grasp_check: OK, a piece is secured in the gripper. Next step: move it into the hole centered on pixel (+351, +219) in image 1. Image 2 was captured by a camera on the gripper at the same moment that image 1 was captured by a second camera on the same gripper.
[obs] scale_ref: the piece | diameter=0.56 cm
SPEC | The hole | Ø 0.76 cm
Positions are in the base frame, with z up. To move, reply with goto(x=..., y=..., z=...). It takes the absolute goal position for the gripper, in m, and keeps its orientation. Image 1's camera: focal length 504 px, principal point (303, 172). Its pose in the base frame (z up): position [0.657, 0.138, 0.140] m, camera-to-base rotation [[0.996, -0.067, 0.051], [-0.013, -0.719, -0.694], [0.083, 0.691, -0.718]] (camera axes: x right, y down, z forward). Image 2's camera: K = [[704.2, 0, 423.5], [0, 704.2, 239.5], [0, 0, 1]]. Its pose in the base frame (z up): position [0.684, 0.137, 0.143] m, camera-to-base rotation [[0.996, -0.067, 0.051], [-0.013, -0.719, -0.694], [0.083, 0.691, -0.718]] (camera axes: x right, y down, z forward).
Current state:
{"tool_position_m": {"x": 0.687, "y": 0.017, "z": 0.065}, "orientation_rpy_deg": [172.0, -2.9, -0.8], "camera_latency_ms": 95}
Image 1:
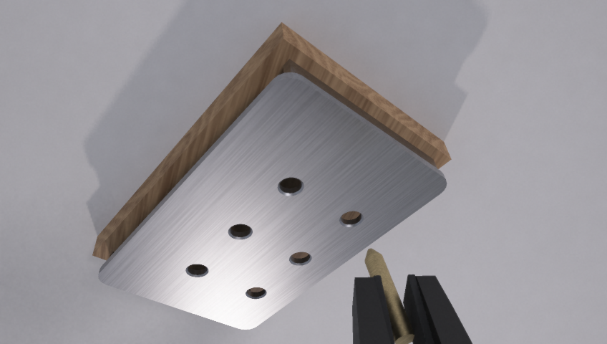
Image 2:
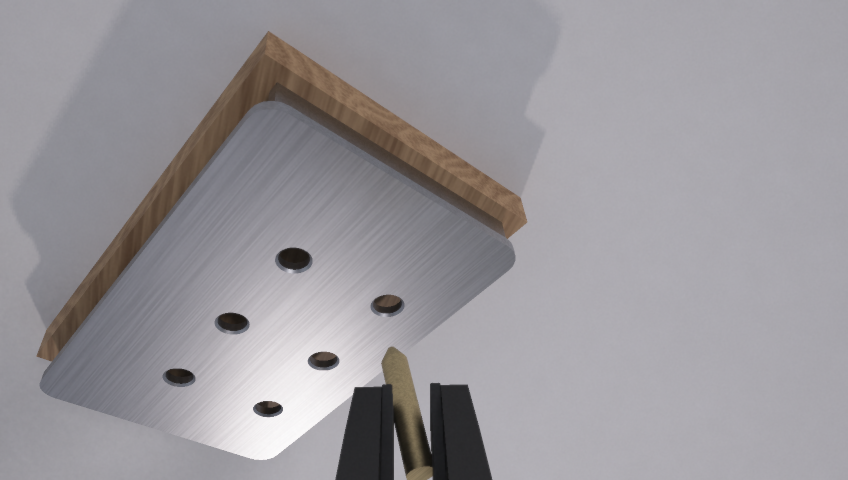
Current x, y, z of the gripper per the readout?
{"x": 0.687, "y": 0.017, "z": 0.065}
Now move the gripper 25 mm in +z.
goto(x=0.687, y=0.017, z=0.090)
